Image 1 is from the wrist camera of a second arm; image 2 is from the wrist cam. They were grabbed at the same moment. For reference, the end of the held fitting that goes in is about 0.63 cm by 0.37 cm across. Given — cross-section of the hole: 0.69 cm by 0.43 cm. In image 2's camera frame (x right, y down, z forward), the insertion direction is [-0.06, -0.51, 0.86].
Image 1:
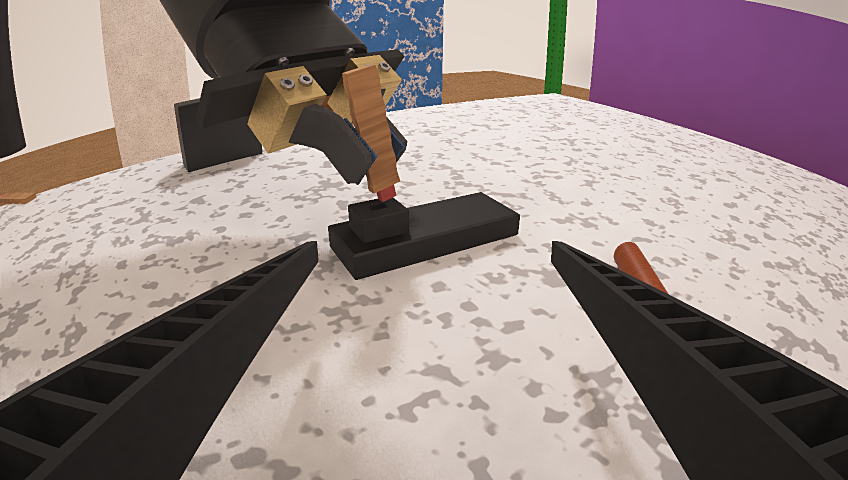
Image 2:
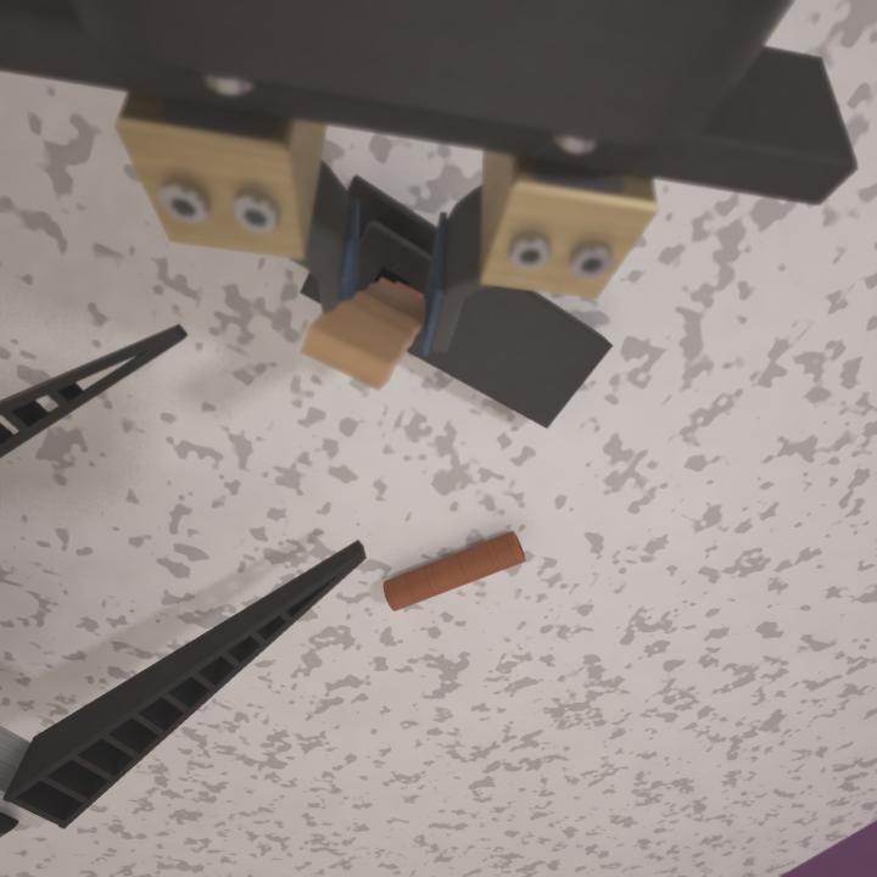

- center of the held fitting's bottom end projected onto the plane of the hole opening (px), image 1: (387, 204)
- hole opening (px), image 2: (391, 283)

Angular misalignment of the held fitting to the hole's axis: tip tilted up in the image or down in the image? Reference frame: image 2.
down

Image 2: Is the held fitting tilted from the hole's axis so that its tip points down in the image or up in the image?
down
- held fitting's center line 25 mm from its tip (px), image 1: (373, 138)

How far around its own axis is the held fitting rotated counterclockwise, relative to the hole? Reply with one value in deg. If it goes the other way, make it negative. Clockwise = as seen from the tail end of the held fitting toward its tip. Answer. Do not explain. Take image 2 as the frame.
6

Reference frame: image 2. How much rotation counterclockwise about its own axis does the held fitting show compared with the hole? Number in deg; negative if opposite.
6

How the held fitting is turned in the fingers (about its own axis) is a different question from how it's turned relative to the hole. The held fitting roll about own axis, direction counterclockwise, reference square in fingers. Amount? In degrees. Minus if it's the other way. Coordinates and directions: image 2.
-18
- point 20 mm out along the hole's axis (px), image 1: (376, 157)

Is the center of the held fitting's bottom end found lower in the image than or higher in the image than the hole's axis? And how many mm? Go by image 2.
2.1 mm lower

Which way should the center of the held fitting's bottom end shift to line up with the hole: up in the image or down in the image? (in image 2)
up
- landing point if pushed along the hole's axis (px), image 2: (407, 292)
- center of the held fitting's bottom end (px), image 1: (387, 197)

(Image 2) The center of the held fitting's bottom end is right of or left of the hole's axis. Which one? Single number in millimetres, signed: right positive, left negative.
3.5

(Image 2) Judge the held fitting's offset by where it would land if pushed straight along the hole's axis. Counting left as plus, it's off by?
-3.5 mm

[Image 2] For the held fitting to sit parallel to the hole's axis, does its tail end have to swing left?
no

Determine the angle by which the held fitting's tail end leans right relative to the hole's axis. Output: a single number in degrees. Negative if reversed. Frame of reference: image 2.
-10
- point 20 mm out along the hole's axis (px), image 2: (389, 307)
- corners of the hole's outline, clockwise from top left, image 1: (367, 206), (383, 203), (388, 207), (371, 210)
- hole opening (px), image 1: (378, 207)
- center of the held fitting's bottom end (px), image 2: (407, 295)
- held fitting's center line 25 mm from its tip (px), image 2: (385, 318)
